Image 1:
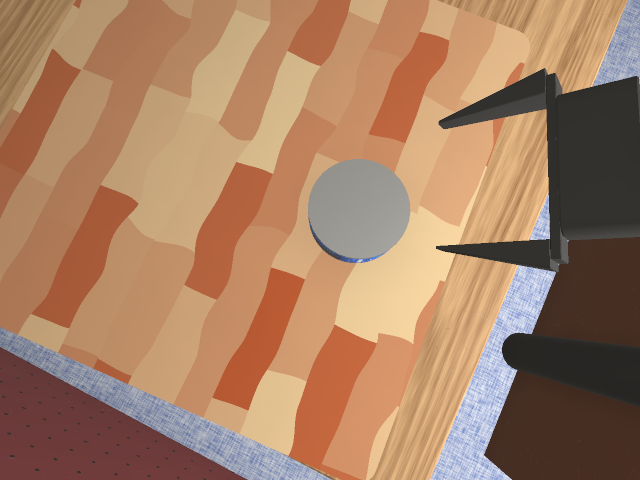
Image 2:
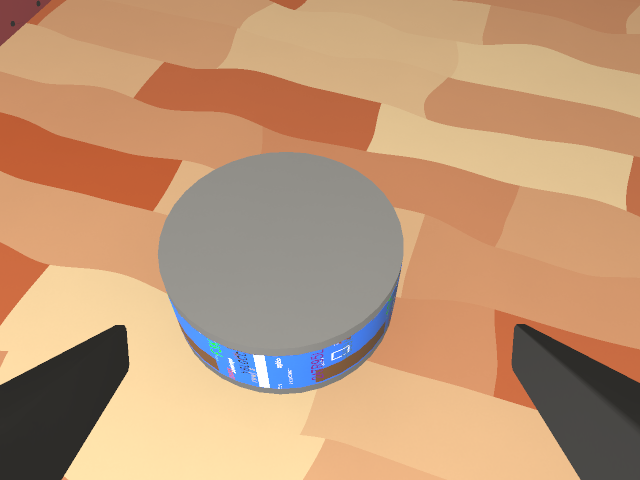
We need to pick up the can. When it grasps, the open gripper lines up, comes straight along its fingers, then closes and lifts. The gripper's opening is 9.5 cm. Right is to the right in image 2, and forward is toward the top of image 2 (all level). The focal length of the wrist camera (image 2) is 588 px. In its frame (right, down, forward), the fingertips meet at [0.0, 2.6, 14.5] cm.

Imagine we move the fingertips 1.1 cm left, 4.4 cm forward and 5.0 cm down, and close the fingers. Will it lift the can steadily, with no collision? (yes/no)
yes

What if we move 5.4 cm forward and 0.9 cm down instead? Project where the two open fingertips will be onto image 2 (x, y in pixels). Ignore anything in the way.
[169, 205] and [471, 204]

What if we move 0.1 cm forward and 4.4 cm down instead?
[165, 408] and [474, 407]

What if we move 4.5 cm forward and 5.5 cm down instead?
[191, 303] and [449, 302]
